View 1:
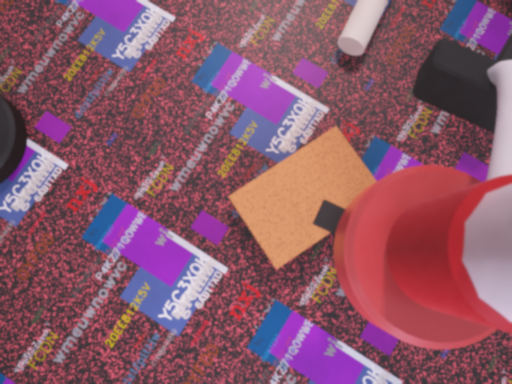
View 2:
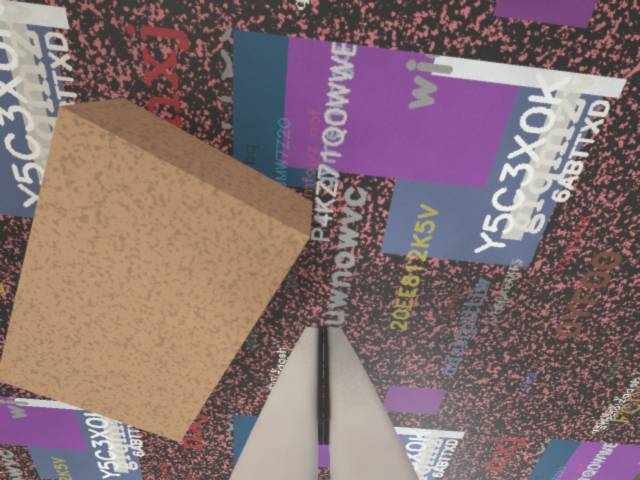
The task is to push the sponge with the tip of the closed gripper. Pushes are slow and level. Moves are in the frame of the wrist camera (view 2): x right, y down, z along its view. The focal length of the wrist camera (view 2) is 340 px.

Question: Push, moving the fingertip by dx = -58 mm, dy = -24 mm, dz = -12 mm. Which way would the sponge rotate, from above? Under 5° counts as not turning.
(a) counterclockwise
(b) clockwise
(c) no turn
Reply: a
